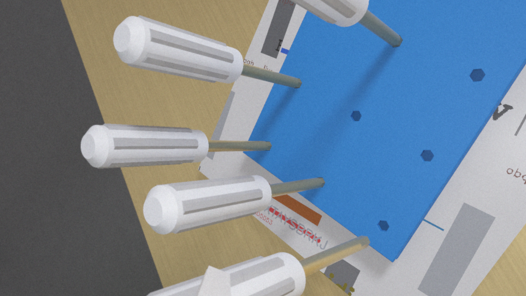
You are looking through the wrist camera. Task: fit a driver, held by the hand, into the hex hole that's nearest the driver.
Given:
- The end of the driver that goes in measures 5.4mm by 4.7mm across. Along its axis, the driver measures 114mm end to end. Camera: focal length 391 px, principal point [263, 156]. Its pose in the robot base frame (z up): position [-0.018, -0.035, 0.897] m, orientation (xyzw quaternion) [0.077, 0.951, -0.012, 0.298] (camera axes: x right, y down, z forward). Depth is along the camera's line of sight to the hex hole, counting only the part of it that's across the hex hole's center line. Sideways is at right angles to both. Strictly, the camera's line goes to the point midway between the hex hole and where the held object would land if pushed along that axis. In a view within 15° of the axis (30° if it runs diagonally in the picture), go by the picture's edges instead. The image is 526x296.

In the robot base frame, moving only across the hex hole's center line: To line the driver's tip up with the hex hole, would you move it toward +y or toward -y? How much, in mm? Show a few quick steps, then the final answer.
Move toward the bottom of the picture ≈ -1.9 mm, along [-0.41, 0.91, 0.00]
Move away from the viewer ≈ -3.5 mm, along [0.91, 0.41, 0.00]
y: -1.9 × 0.91 + -3.5 × 0.41 = -3.2 mm
Final answer: -y, 3.2 mm

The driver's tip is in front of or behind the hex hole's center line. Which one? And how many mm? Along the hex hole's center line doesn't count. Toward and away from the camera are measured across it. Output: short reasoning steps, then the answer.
Leading end at [364, 241], hex hole at [383, 226]
Gap along the axis ≈ 19.0 mm
Pushed straight in, it lands at [379, 233]
Its miss has a component of 7.1 px away from the viewer
Scale that way ≈ 2.01 px/mm
Offset = 7.1 / 2.01 = 3.5 mm
Final answer: Behind, 3.5 mm

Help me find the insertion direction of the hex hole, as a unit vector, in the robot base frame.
[0.00, 0.00, -1.00]

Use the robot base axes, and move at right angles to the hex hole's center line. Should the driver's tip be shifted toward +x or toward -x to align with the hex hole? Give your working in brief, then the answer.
Move toward the bottom of the picture ≈ -1.9 mm, along [-0.41, 0.91, 0.00]
Move away from the viewer ≈ -3.5 mm, along [0.91, 0.41, 0.00]
x: -1.9 × -0.41 + -3.5 × 0.91 = -2.4 mm
Final answer: -x

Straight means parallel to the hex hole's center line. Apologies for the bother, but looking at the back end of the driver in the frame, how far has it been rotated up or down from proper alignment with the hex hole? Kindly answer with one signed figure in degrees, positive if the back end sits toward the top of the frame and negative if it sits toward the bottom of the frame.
+2°

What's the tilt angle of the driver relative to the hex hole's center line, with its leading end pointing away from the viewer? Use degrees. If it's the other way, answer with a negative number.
-1

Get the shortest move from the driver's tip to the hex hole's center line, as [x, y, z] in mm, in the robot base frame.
[-2.4, -3.2, 0.0]

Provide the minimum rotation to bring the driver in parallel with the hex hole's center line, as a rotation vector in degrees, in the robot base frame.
[-2, -1, 0]
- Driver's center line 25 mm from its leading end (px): [339, 252]
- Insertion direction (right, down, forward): [0.57, -0.02, 0.82]
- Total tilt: 2°
